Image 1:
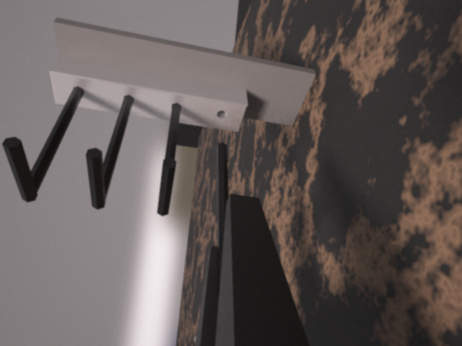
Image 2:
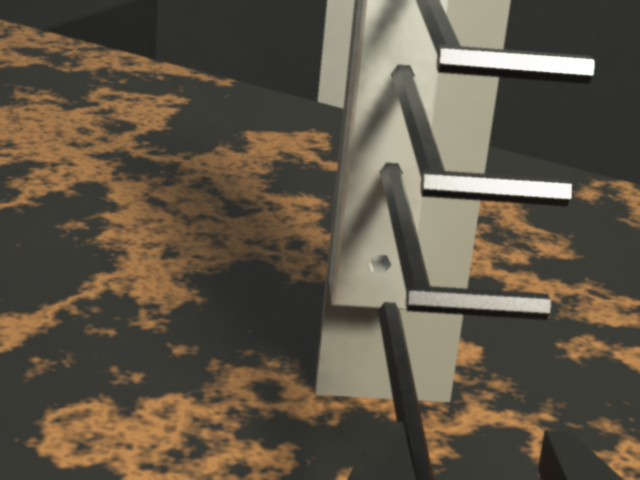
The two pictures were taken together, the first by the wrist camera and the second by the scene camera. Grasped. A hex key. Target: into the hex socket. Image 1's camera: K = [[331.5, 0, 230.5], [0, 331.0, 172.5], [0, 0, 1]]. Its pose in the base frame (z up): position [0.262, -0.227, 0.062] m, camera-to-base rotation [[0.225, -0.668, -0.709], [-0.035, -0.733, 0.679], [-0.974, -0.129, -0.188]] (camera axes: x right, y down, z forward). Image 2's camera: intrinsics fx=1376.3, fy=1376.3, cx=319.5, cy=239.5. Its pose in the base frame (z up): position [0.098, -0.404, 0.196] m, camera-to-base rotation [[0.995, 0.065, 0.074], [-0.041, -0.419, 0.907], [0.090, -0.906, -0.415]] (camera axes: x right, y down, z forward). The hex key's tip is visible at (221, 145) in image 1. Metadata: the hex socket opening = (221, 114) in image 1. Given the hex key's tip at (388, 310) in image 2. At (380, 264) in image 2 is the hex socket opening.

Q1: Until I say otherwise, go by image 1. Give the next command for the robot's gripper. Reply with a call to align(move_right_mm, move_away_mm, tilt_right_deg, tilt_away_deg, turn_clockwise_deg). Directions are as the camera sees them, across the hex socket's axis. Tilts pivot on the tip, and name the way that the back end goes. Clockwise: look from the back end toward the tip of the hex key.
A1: align(0.2, 0.0, 0, 0, 0)
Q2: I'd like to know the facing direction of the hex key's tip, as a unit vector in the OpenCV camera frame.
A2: [-0.03, -0.73, 0.68]
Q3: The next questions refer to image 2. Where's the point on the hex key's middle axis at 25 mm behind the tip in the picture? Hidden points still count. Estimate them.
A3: (397, 358)
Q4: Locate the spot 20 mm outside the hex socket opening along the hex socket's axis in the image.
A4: (386, 297)
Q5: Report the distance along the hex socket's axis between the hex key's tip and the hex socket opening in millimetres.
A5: 28 mm
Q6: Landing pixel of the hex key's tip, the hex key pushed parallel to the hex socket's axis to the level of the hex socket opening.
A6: (380, 263)
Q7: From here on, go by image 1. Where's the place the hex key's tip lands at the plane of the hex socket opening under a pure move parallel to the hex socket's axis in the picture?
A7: (221, 114)
